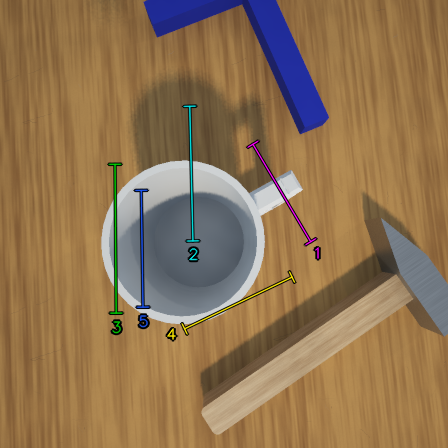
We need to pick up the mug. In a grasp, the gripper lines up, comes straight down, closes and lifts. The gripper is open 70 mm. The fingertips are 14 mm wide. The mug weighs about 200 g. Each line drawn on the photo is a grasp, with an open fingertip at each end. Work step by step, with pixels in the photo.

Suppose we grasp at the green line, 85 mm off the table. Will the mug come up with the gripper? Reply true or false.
Open fingertips: (114, 164) and (116, 313)
Way in: clear.
The fingers overlap it by 3 mm from their tips.
They meet a corner or a slope.
That's too steep for friction to hold.
Answer: false
